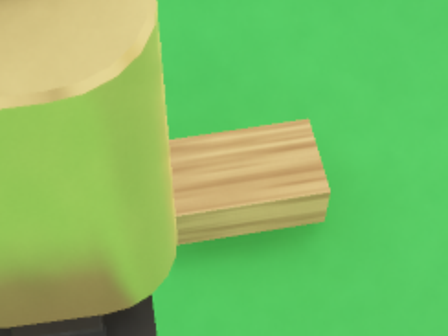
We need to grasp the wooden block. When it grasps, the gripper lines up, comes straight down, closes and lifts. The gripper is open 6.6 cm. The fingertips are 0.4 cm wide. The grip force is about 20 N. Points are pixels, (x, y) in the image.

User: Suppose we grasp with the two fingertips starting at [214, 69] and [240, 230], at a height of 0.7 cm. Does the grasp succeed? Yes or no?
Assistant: Yes
